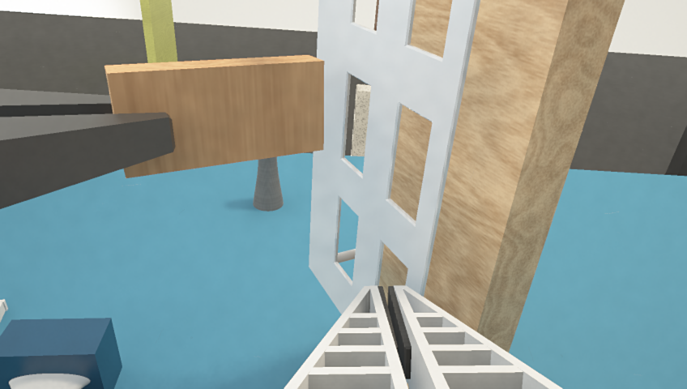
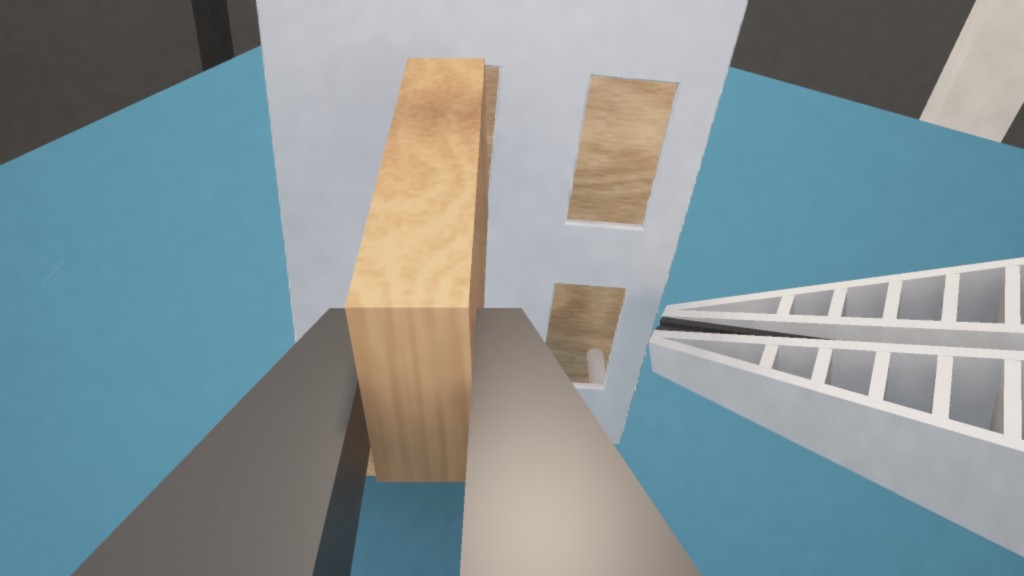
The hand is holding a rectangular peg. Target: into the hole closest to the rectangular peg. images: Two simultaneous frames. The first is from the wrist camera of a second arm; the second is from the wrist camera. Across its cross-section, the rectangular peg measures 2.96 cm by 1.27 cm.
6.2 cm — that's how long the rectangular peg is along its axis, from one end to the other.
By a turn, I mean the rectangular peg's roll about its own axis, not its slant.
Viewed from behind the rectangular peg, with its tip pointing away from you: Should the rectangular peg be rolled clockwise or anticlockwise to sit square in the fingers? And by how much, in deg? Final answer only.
0°
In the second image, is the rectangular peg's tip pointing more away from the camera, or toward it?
away
